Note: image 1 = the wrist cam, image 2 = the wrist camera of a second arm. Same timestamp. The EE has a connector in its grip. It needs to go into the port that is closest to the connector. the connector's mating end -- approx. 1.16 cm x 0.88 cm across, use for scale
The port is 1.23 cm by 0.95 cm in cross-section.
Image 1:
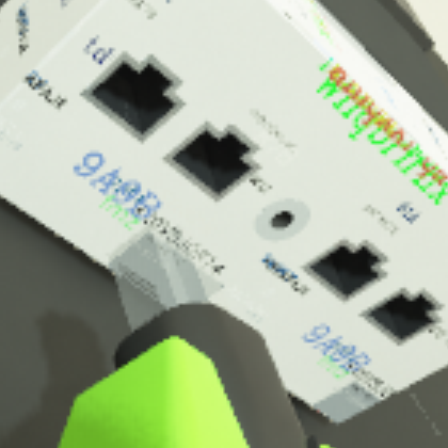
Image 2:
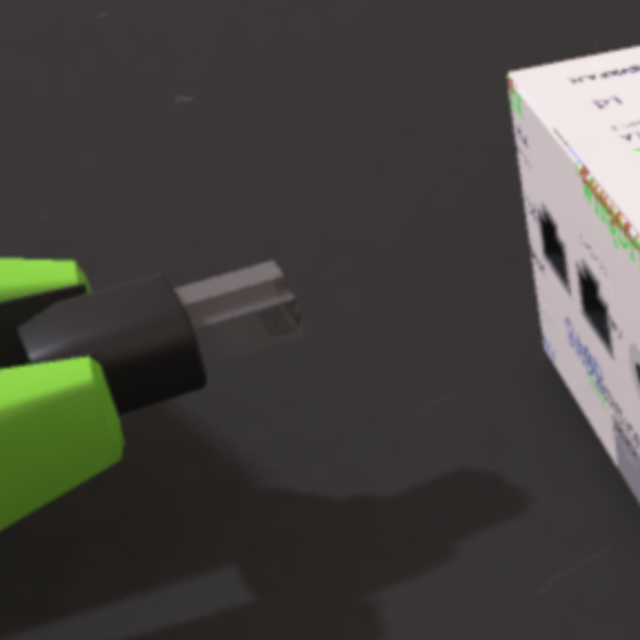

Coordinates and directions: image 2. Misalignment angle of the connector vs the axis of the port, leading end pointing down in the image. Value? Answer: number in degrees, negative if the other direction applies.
-3
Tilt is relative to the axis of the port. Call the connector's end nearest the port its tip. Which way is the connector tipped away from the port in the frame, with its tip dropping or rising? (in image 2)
rising
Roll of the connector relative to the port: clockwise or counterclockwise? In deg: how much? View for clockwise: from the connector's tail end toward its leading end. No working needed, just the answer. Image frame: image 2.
2° clockwise
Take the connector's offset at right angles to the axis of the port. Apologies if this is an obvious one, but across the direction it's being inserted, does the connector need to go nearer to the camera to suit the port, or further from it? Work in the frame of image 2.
nearer
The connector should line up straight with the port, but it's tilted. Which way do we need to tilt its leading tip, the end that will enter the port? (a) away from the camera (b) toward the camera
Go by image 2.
b
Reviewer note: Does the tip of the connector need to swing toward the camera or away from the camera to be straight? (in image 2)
The tip needs to swing 8° toward the camera.
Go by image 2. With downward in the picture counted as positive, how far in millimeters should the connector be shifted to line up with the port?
+2.4 mm
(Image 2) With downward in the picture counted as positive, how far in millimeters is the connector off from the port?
-2.4 mm
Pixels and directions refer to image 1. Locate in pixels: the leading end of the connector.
[155, 256]
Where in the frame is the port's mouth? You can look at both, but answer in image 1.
[133, 99]
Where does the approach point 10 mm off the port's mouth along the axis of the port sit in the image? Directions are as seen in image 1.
[142, 136]
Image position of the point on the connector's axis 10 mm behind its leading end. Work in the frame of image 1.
[176, 315]
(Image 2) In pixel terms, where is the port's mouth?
[553, 250]
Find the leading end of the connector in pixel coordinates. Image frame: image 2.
[286, 298]
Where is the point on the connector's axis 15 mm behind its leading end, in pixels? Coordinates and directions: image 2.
[185, 329]
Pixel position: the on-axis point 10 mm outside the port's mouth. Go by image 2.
[492, 265]
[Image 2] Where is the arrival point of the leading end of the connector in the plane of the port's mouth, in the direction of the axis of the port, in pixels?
[545, 237]
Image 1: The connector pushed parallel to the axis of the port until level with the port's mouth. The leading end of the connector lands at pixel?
[117, 82]
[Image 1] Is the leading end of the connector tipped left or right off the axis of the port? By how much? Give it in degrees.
5° left
